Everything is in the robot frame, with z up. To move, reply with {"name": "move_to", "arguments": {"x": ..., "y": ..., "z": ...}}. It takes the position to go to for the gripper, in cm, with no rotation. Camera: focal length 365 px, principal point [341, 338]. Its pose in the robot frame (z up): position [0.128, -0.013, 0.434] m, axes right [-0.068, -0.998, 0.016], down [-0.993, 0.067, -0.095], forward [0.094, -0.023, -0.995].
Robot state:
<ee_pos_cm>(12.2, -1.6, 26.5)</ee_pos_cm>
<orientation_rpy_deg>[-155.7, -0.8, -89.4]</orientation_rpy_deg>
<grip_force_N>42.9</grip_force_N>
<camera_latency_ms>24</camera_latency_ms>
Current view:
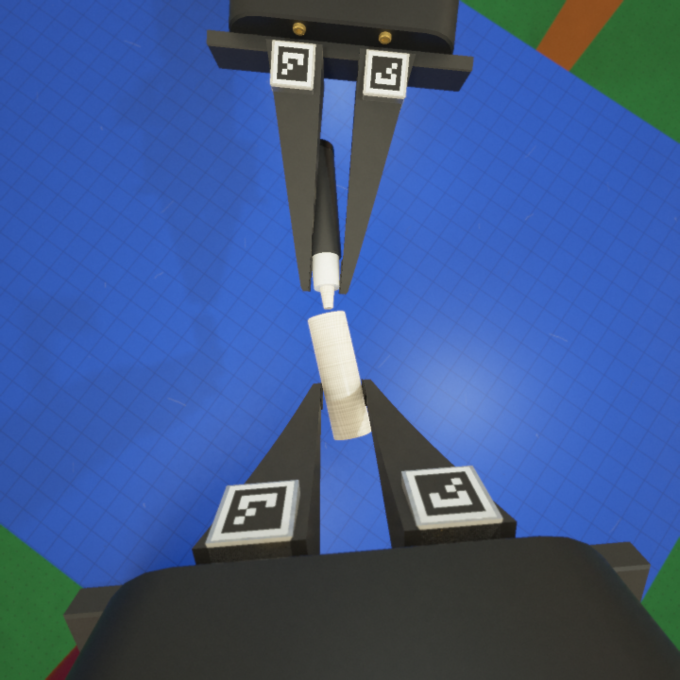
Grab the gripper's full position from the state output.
(12.2, -1.6, 26.5)
